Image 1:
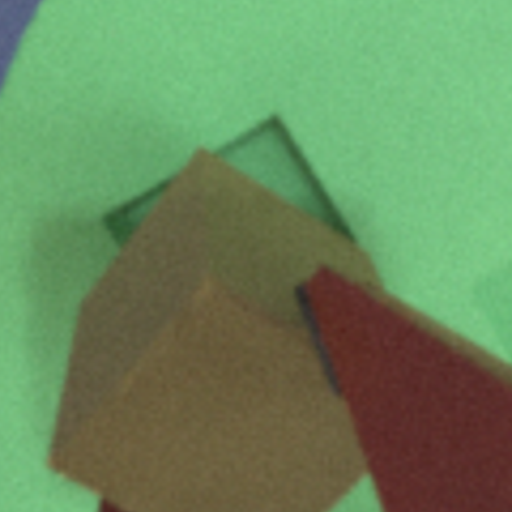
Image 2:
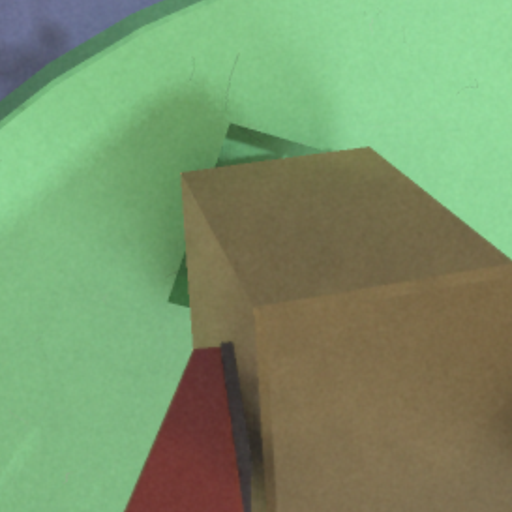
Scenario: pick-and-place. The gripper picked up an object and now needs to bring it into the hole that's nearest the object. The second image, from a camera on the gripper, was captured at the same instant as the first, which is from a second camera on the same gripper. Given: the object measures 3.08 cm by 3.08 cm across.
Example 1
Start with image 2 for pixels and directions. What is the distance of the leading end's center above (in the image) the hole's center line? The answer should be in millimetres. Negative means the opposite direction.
+1.1
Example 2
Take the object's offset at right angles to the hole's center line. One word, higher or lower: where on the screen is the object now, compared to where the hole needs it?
higher
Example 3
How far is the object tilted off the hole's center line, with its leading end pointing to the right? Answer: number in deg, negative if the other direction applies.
0
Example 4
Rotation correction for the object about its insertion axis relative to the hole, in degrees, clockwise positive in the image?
+23
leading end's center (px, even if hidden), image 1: [224, 277]
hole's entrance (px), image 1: [240, 246]
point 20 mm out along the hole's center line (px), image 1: [248, 308]
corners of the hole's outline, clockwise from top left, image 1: [99, 217], [277, 112], [376, 271], [204, 366]
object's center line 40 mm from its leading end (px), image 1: [237, 433]
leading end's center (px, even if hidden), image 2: [280, 250]
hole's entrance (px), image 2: [284, 236]
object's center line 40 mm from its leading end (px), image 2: [387, 404]
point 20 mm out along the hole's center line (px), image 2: [327, 294]
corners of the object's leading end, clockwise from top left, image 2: [185, 175], [361, 150], [369, 320], [197, 350]
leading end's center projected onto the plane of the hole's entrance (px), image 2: [267, 231]
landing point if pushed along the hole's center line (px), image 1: [222, 257]
